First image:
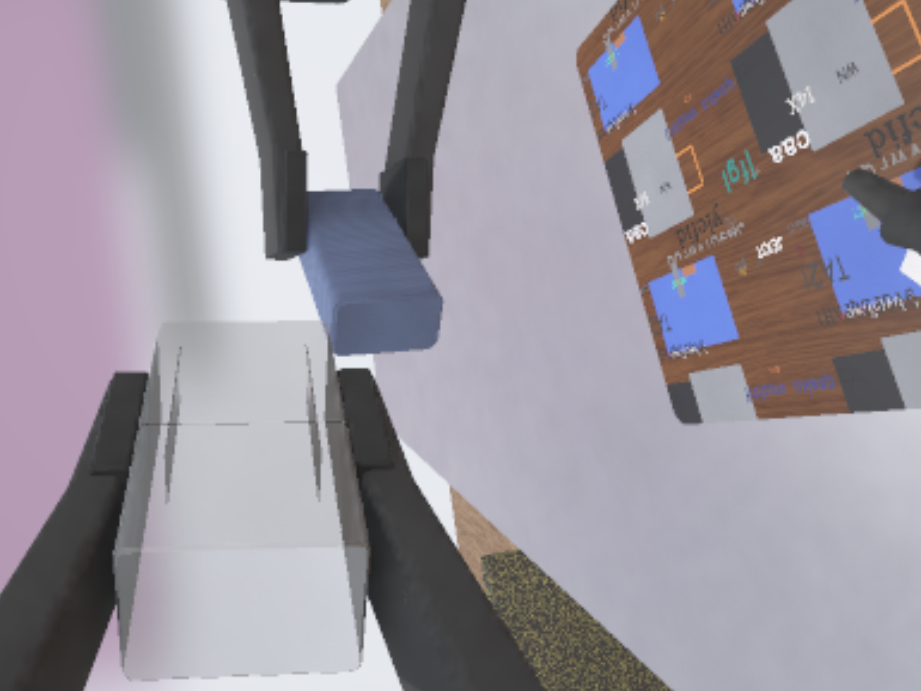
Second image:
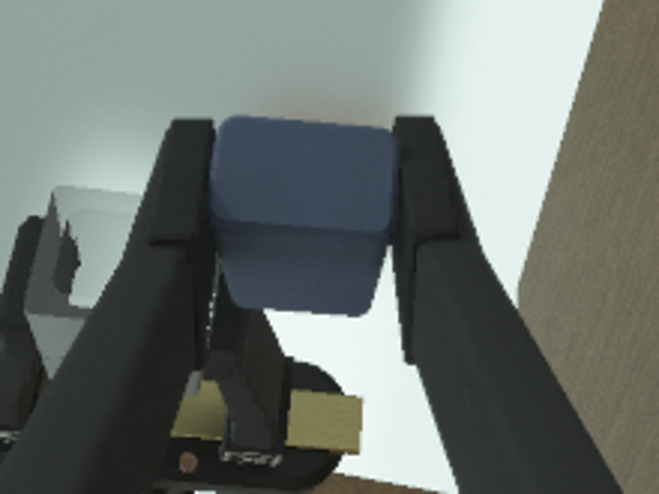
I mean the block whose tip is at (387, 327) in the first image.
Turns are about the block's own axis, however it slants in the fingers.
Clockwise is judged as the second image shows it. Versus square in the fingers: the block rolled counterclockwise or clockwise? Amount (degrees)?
6° clockwise
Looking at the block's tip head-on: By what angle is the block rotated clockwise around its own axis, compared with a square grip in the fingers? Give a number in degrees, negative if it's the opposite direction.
-6
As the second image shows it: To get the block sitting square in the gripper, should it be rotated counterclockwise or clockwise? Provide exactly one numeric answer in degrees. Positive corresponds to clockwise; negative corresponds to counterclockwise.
-6
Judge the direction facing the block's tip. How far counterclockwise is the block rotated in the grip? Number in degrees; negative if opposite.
6
